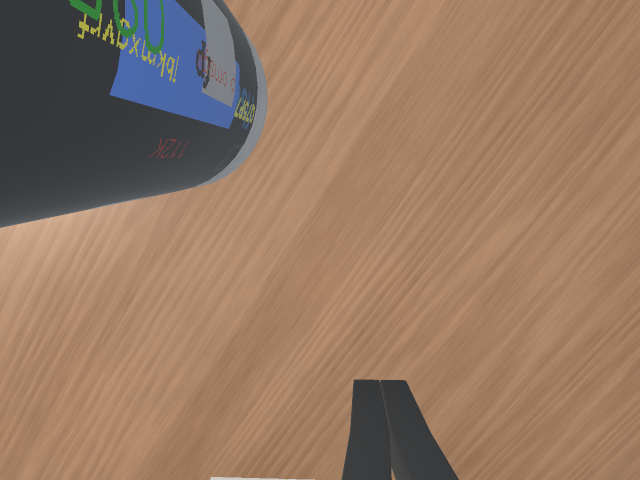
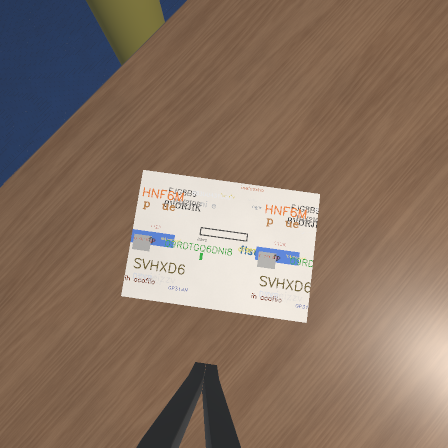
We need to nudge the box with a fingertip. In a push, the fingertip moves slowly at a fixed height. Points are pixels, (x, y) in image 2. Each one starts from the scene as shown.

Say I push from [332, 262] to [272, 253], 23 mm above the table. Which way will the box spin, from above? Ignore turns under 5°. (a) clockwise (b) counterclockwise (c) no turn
c

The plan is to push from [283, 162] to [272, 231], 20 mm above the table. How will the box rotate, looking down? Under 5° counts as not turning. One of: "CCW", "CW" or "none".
CW

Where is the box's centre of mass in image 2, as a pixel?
[222, 244]

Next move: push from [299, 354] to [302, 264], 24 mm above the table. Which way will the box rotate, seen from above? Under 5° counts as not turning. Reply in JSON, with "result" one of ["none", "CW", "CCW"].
{"result": "CCW"}

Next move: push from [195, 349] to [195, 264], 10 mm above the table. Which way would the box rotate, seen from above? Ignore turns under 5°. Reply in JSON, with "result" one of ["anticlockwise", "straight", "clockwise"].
{"result": "clockwise"}

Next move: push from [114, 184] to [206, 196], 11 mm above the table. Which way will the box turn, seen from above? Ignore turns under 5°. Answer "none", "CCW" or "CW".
CW
